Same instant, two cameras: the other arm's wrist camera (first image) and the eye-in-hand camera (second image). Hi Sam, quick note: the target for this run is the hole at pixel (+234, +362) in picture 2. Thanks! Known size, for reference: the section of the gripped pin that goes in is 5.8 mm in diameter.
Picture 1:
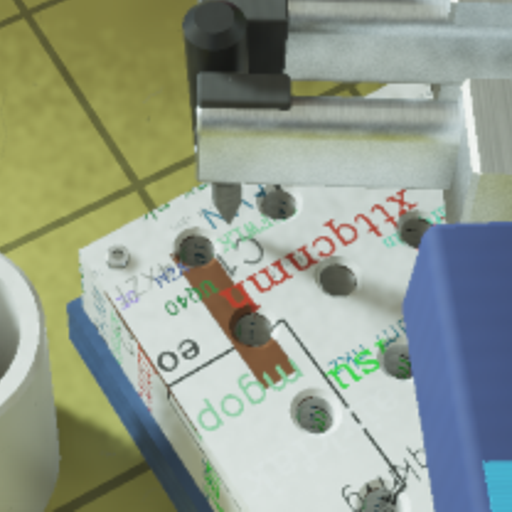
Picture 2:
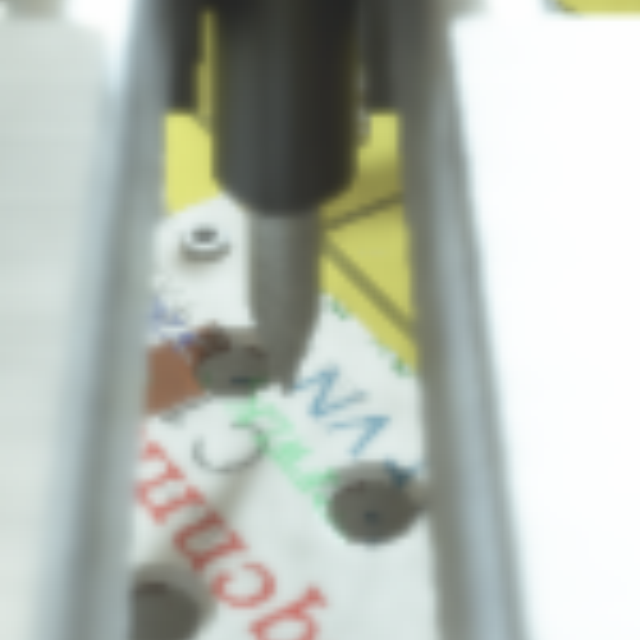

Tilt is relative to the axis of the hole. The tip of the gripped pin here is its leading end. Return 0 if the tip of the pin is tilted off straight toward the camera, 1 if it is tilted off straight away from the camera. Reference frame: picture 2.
0

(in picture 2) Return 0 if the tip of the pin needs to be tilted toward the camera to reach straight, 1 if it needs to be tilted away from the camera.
1

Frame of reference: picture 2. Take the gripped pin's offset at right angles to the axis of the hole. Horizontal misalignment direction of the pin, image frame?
right

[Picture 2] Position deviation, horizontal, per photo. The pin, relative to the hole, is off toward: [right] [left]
Right

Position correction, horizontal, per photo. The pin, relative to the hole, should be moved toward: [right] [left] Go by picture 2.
Left

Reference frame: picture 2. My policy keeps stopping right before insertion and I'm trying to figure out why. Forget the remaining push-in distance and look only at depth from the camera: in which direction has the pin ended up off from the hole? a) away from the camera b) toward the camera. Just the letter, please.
b
